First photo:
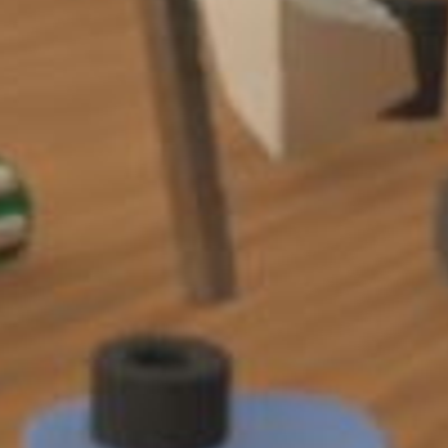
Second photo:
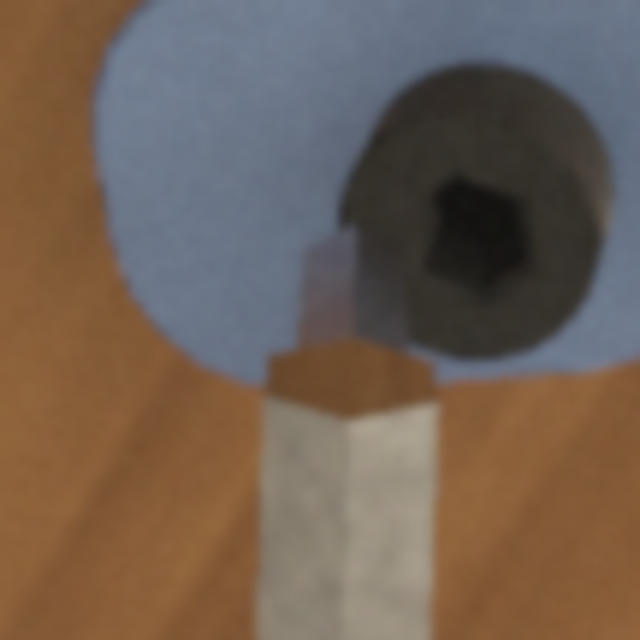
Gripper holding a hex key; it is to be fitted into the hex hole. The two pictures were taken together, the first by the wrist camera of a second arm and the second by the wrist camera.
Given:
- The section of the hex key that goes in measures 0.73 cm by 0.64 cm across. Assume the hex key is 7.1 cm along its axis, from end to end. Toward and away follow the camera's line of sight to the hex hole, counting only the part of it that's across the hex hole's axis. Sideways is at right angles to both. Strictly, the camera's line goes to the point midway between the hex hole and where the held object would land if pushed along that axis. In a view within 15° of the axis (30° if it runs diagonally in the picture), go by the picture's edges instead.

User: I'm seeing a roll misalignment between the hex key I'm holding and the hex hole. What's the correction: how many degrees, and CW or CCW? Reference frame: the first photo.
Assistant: 11.1° CCW
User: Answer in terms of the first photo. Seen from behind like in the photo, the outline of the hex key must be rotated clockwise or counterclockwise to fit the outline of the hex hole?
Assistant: counterclockwise
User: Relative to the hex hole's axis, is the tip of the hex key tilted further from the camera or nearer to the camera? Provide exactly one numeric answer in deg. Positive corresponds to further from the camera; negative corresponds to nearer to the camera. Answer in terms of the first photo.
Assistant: 0.9
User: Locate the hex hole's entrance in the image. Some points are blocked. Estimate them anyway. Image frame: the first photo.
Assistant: (161, 355)
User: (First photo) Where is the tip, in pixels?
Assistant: (213, 297)
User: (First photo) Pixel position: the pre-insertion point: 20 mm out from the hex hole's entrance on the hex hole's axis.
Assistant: (165, 192)
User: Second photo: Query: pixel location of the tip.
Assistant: (353, 278)
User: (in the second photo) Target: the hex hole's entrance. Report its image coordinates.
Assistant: (466, 238)
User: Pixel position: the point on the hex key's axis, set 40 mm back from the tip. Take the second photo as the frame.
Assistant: (344, 603)
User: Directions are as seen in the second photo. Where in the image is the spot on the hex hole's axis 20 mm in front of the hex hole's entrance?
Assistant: (414, 372)
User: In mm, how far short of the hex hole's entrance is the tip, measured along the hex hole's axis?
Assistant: 7.4 mm
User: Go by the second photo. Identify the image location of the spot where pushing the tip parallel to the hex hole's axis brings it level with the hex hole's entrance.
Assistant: (375, 232)
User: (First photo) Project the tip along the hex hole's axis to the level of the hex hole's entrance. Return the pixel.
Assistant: (211, 357)
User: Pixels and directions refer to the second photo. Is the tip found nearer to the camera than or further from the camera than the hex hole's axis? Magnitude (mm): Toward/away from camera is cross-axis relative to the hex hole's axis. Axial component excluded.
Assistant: further, 2.3 mm
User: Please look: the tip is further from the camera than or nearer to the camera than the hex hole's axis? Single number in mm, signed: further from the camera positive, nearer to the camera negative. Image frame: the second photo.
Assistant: 2.3
